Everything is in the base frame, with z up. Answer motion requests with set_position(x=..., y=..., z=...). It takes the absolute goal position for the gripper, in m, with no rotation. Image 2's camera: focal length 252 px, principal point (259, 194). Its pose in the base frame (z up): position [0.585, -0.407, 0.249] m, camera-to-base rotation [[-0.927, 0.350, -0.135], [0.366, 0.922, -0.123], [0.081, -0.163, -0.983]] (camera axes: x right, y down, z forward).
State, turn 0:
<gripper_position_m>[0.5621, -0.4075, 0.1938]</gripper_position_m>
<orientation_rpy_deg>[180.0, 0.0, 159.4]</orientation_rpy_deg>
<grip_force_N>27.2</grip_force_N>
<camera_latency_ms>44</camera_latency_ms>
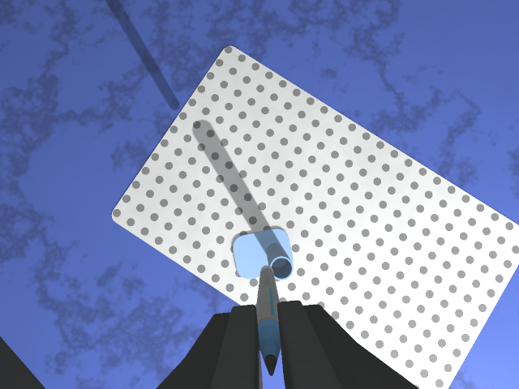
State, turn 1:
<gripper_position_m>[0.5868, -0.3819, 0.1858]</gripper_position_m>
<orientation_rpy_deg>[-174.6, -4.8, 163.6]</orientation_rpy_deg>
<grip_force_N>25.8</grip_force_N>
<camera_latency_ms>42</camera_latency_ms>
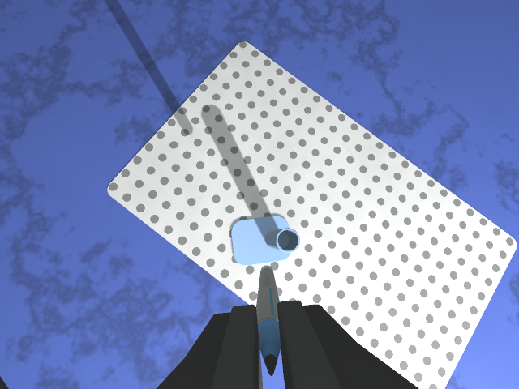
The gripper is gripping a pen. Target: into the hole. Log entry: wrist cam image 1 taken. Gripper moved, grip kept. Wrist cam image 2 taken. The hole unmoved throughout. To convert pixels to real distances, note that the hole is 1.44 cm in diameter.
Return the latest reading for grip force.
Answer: 25.8 N

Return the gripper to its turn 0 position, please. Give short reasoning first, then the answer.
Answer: Now at [0.5868, -0.3819, 0.1858]
Move by [-0.0247, -0.0256, 0.0080]
x: 0.5868 - 0.0247 = 0.5621
y: -0.3819 - 0.0256 = -0.4075
z: 0.1858 + 0.0080 = 0.1938
=> set_position(x=0.5621, y=-0.4075, z=0.1938)

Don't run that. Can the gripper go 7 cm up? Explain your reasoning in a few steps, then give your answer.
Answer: Now at [0.5868, -0.3819, 0.1858]
Move by [0.0000, 0.0000, 0.0700]
x: 0.5868 + 0.0000 = 0.5868
y: -0.3819 + 0.0000 = -0.3819
z: 0.1858 + 0.0700 = 0.2558
=> set_position(x=0.5868, y=-0.3819, z=0.2558)
